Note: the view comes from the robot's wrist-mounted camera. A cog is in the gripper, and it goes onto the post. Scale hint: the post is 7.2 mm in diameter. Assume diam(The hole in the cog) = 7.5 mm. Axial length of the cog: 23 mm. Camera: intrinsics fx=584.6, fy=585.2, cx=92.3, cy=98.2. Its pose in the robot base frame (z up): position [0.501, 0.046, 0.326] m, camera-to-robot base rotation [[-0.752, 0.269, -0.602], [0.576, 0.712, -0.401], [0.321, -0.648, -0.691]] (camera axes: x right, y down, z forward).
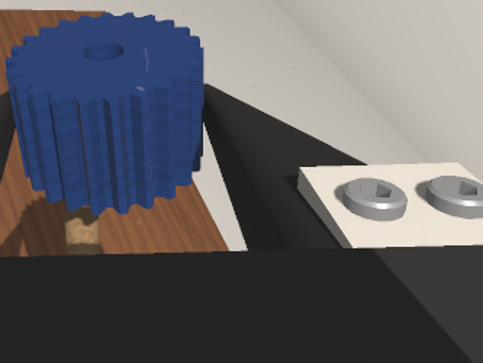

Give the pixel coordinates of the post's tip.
x=81, y=216
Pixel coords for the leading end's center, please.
x=112, y=154
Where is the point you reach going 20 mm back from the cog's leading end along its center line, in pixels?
x=104, y=64
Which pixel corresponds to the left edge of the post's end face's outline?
x=64, y=216
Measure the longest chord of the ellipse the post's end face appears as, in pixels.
34 px
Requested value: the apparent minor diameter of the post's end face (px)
19 px
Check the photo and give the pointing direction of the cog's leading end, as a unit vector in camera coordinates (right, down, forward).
[0.09, 0.85, 0.51]
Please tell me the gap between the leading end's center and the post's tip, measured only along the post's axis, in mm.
14.3 mm
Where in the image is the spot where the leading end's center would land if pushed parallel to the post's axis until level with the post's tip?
x=114, y=216
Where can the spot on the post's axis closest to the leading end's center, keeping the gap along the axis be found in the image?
x=77, y=154
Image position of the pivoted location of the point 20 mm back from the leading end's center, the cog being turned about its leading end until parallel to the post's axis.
x=109, y=57
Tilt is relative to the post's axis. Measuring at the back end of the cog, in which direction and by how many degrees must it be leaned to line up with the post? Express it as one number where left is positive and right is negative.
-3°
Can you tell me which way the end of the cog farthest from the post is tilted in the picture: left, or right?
Left
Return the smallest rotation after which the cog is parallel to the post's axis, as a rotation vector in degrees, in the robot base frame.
[5, -7, -5]
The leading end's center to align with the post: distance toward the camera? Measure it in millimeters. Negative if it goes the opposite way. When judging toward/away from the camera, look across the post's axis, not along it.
-0.5
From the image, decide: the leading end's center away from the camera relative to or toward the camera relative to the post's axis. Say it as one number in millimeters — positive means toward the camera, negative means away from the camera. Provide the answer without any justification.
+0.5
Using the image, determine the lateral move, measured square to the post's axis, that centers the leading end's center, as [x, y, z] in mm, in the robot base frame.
[4.9, -4.0, -2.6]
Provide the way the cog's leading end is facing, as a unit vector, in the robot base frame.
[-0.15, 0.45, -0.88]
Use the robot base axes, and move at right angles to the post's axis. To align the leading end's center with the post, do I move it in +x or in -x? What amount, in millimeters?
+x, 4.9 mm
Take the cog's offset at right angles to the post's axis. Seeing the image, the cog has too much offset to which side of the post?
The right
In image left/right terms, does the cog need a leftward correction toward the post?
Yes
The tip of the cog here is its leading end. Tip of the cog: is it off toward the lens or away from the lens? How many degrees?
Away from the lens, 9°
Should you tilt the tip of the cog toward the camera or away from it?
toward
